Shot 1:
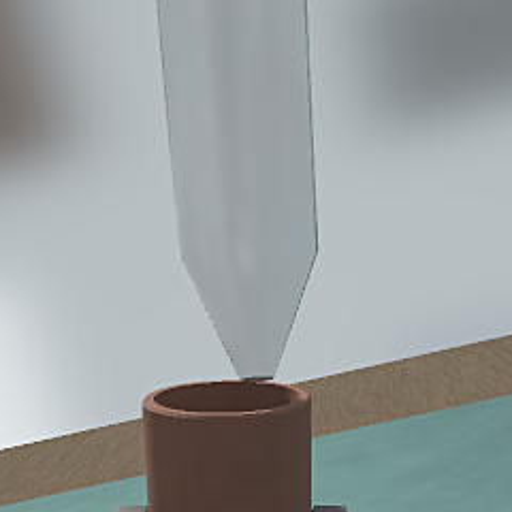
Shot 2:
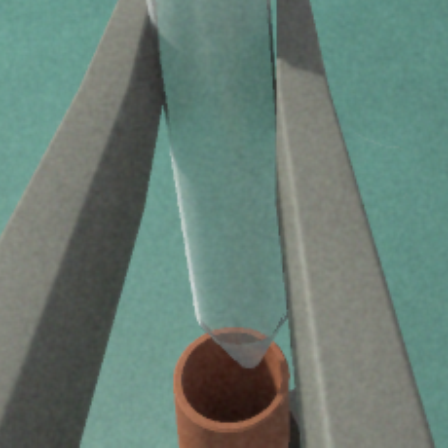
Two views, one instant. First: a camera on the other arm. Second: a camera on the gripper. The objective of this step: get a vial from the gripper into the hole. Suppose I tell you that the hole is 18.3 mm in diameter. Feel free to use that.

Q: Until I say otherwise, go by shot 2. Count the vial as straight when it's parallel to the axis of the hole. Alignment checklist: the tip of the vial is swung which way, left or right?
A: right
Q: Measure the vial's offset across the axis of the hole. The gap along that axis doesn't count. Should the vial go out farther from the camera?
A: No
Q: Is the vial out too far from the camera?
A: Yes
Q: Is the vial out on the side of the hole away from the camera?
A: Yes
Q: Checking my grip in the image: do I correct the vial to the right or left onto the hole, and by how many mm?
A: Left, 3.4 mm
